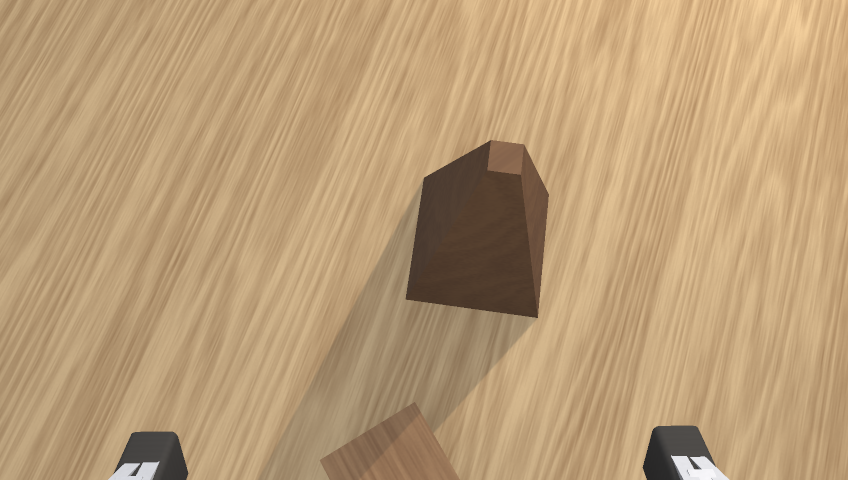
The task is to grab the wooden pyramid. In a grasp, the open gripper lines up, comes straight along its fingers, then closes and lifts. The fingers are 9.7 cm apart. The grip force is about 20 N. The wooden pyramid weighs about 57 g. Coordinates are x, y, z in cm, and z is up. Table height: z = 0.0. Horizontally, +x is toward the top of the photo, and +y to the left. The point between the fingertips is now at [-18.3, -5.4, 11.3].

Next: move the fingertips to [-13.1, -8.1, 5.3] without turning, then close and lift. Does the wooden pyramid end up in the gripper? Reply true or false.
false

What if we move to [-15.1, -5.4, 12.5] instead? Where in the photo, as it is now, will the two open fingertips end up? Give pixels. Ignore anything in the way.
[181, 289] and [650, 285]

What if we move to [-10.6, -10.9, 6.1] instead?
[438, 199] and [741, 197]

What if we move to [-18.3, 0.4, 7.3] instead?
[13, 452] and [381, 448]
